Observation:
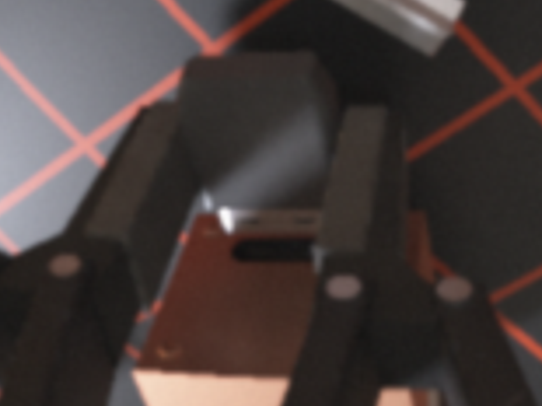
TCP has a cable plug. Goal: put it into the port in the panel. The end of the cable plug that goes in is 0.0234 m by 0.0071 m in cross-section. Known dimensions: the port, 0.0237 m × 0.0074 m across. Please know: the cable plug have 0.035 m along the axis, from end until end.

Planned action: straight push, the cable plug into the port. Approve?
Yes. It's lined up and straight, so guide it straight in.
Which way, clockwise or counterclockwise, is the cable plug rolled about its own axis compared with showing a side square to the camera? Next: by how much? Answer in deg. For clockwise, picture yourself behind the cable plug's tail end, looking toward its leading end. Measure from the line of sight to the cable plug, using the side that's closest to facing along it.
Clockwise, 19.0°
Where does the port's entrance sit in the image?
(290, 250)
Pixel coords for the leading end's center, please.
(283, 222)
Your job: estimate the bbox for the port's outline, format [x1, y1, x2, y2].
[230, 237, 351, 262]
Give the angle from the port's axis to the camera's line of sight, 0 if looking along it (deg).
50.8°
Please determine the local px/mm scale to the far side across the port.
3.3
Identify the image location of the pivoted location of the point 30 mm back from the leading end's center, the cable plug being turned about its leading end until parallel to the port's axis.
(252, 88)
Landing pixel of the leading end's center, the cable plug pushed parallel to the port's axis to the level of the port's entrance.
(290, 250)
